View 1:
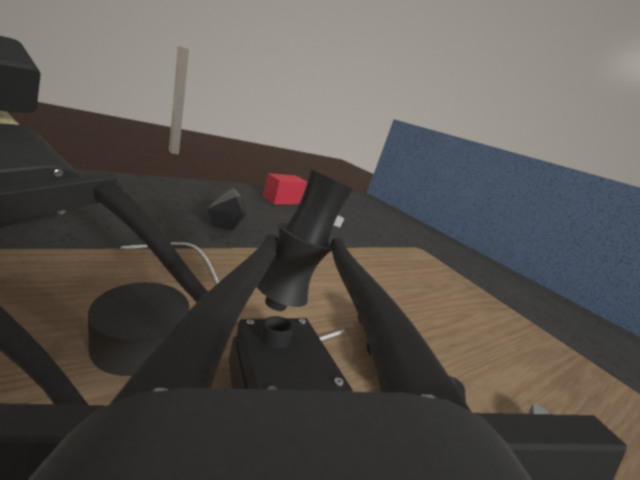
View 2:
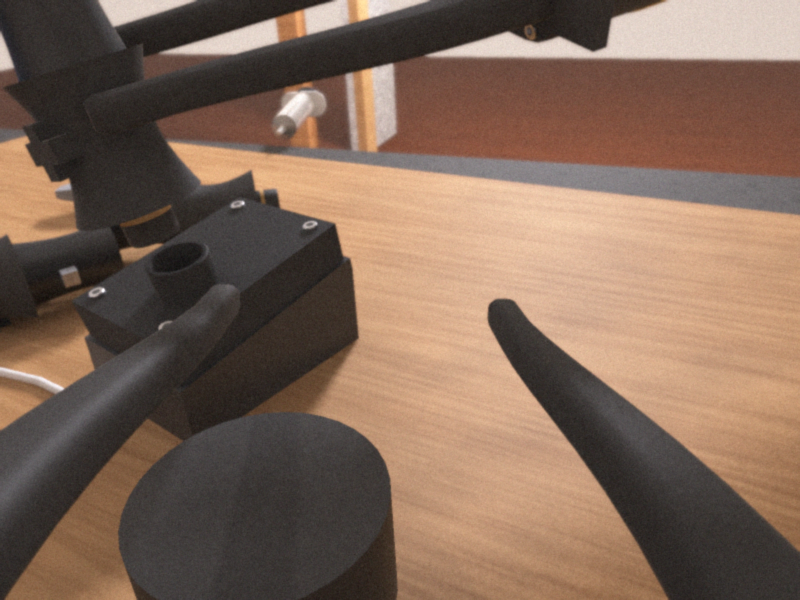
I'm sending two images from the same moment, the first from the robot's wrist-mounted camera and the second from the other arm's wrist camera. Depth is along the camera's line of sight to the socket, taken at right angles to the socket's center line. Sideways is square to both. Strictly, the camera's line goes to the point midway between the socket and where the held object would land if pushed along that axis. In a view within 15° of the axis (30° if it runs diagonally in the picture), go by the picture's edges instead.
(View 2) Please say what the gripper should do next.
Tilt the gripped component's tail end 2.2° to the right and 11.7° toward the viewer, pivoting on its leading end. Move the gripped component 2.8 mm to the right and 4.3 mm away from the viewer. Then slide it straight in.
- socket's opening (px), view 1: (278, 323)
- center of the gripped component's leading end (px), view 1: (275, 304)
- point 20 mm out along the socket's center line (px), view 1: (285, 292)
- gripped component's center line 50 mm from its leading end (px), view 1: (310, 226)
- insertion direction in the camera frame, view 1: [-0.22, 0.95, 0.24]
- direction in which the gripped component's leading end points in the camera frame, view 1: [-0.41, 0.89, 0.20]
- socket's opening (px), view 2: (176, 257)
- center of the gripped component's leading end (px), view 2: (156, 237)
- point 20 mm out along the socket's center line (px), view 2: (149, 192)
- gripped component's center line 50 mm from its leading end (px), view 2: (61, 39)
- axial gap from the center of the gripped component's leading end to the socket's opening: 9.6 mm
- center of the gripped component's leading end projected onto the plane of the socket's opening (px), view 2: (169, 267)
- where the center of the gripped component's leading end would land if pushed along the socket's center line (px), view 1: (272, 319)

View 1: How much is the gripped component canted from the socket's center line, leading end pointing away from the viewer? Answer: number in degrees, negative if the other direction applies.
-1.2
